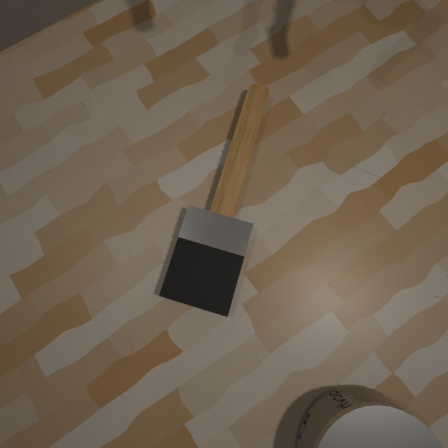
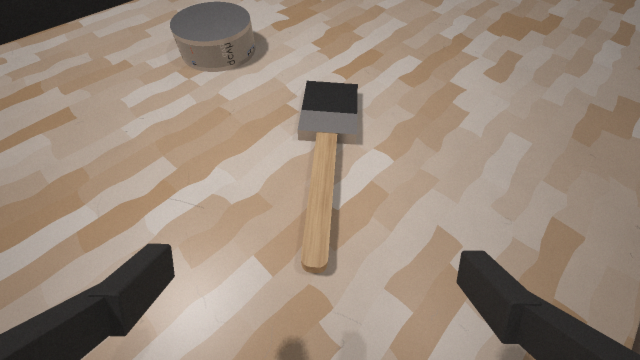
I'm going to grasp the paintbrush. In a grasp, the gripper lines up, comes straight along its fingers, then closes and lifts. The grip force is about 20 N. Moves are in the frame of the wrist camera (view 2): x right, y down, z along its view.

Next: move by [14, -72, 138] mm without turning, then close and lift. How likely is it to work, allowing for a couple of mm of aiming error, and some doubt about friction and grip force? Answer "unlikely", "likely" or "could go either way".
unlikely
